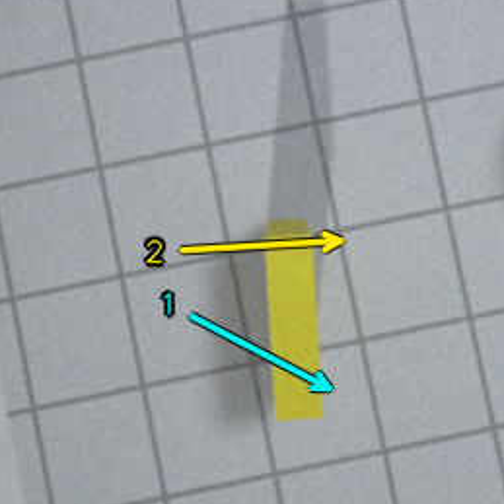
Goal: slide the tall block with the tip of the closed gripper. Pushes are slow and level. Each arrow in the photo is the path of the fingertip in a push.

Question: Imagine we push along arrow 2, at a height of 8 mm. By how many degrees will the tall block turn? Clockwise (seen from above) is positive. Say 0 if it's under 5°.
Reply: 52
